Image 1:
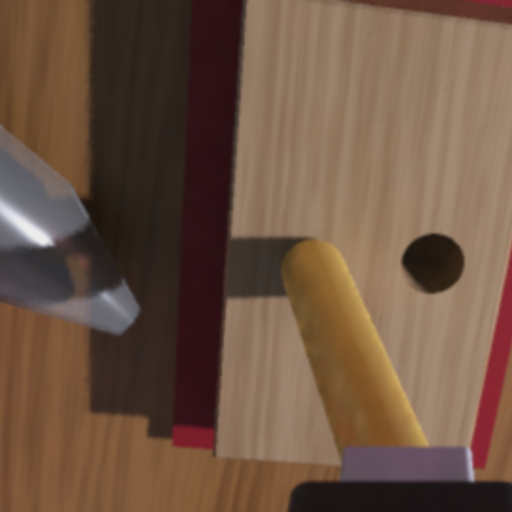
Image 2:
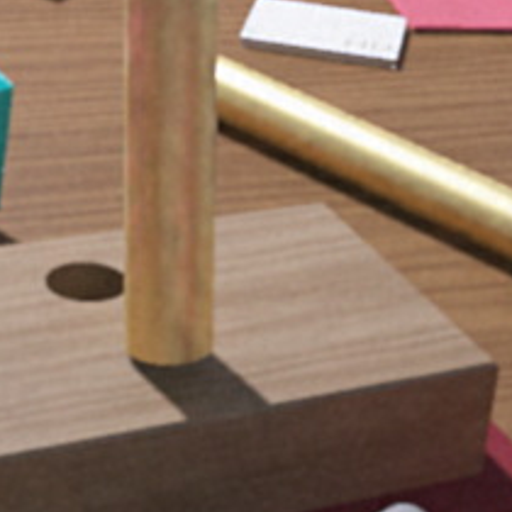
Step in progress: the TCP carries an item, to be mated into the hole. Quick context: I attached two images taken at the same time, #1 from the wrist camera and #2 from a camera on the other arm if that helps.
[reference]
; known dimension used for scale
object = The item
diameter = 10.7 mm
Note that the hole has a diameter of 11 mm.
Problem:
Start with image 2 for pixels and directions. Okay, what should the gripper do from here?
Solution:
Swing the item's back end 4 degrees to the right and 5 degrees nearer to the camera, pivoting on its tip. Shift the item 11 mm to the left and 17 mm further from the camera. Then guide it straight in.
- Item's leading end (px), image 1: x=312, y=270
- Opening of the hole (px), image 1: x=432, y=264
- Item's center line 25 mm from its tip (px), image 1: x=337, y=332
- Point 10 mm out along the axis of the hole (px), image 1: x=440, y=287
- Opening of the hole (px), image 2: x=87, y=281
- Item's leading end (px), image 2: x=169, y=345
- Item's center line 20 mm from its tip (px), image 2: x=170, y=192
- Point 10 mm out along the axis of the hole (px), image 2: x=91, y=213
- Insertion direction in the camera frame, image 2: [-0.11, 0.90, 0.43]
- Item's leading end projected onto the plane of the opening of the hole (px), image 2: x=168, y=355
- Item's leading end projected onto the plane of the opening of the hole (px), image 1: x=312, y=266
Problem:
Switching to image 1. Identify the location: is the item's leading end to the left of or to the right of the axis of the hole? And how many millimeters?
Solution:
20 mm left
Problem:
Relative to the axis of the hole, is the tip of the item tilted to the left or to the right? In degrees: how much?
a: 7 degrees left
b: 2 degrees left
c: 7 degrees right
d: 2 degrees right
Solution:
a
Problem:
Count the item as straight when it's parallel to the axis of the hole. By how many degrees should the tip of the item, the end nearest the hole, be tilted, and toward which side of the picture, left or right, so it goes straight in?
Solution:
7° to the right
